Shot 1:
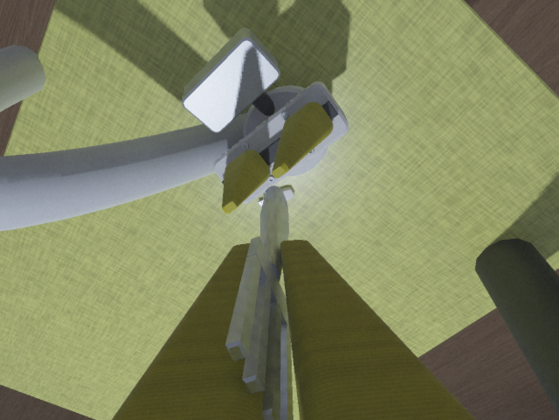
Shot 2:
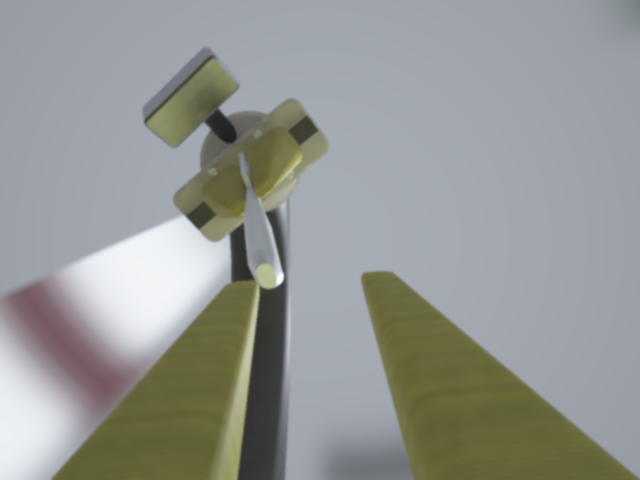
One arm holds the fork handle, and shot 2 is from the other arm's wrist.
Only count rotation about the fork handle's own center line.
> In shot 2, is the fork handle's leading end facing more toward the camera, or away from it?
toward
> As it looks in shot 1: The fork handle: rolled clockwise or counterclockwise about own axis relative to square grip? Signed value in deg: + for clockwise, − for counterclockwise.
-17.8
